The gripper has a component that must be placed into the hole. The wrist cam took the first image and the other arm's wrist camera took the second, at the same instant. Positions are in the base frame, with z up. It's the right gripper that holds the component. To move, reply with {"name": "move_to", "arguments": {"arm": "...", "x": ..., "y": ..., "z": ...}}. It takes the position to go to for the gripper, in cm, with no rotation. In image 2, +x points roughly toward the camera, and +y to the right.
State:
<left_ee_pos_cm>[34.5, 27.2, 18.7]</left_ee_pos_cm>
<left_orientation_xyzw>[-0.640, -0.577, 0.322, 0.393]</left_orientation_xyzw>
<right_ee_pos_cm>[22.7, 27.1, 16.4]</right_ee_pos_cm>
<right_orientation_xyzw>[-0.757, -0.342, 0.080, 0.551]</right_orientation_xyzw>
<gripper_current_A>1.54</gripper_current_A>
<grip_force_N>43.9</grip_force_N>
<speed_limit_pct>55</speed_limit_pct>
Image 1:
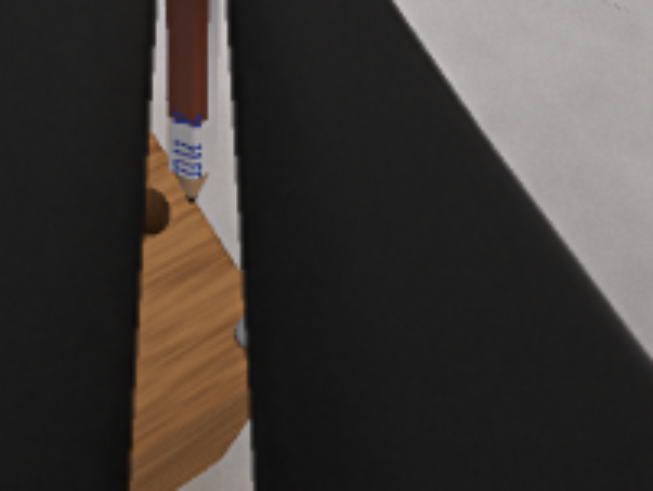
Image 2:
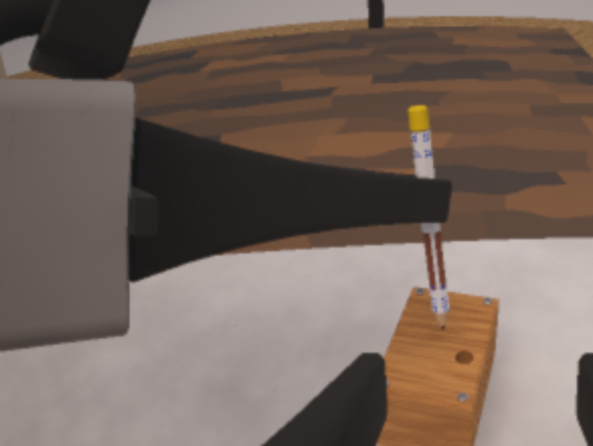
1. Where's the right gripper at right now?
[22.7, 27.1, 16.4]
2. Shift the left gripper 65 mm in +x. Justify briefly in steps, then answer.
Now at [34.5, 27.2, 18.7]
Move by [6.5, 0.0, 0.0]
x: 34.5 + 6.5 = 41.0
y: 27.2 + 0.0 = 27.2
z: 18.7 + 0.0 = 18.7
Answer: {"name": "move_to", "arguments": {"arm": "left", "x": 41.0, "y": 27.2, "z": 18.7}}
